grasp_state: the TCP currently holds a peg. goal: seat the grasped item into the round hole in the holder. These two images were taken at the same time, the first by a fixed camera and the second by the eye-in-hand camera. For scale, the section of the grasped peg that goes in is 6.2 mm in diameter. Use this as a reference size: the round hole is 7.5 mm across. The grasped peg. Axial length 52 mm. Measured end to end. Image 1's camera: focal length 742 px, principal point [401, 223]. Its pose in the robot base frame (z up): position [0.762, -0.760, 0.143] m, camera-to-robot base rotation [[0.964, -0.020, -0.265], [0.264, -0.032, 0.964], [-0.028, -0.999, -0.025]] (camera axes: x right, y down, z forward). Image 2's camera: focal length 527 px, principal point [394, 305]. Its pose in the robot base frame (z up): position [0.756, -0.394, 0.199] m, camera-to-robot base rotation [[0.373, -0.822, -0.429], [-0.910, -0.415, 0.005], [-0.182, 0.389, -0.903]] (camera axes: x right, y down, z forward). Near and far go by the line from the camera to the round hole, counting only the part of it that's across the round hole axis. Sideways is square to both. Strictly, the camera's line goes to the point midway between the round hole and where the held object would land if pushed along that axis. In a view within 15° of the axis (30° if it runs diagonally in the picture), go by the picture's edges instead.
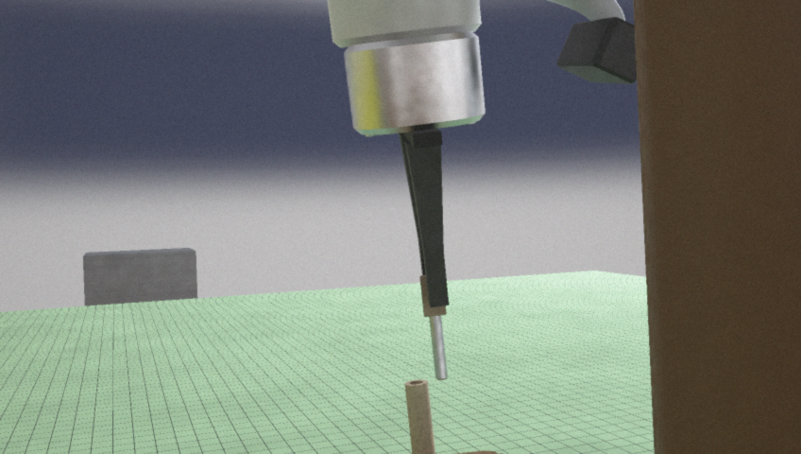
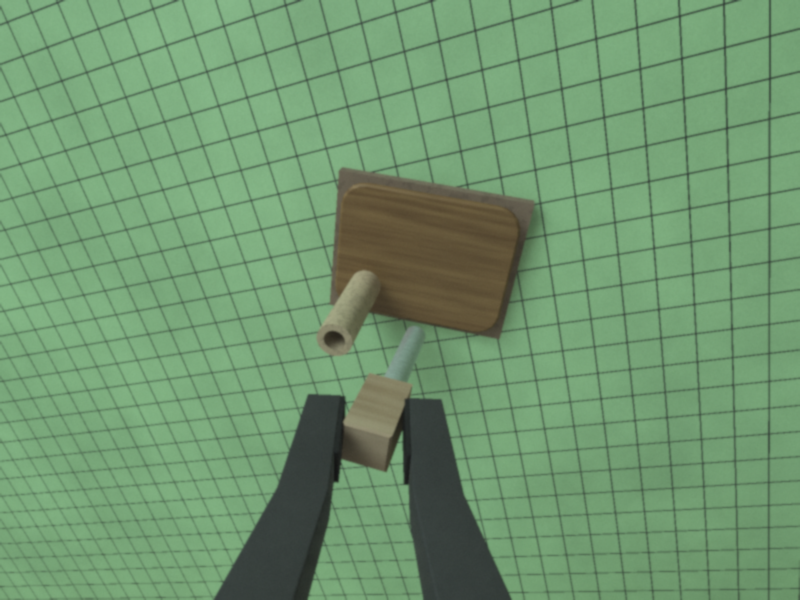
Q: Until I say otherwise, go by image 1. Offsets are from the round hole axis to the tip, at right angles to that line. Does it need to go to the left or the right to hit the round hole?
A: left
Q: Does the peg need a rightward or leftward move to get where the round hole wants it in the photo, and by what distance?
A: Leftward, 13.2 mm
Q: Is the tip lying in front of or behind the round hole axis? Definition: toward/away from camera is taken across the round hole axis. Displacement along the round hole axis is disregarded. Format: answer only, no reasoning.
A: In front
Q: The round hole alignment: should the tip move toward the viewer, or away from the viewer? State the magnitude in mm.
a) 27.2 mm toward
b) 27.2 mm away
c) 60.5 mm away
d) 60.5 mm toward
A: b
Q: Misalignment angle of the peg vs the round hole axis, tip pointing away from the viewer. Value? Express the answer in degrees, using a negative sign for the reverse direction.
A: -3.7
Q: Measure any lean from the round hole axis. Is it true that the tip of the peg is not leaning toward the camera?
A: No
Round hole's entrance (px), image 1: [416, 382]
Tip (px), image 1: [441, 379]
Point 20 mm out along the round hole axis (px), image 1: [412, 345]
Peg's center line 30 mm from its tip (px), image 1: [435, 318]
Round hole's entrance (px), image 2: [334, 340]
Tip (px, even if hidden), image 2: [416, 333]
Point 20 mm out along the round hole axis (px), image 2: [315, 374]
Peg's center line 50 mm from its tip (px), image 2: [367, 443]
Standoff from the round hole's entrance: 6.8 mm
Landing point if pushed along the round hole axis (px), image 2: [419, 322]
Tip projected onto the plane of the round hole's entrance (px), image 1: [443, 393]
